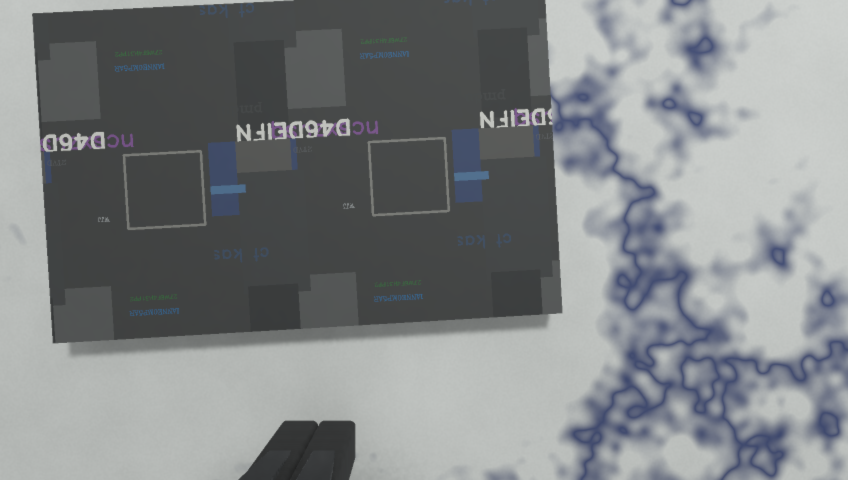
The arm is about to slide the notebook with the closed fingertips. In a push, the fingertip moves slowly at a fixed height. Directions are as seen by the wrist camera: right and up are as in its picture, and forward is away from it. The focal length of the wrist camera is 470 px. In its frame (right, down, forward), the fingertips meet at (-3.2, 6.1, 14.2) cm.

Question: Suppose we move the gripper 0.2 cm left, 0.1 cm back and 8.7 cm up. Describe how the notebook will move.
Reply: It slides along with almost no turn.

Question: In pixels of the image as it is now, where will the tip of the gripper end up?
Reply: (312, 153)
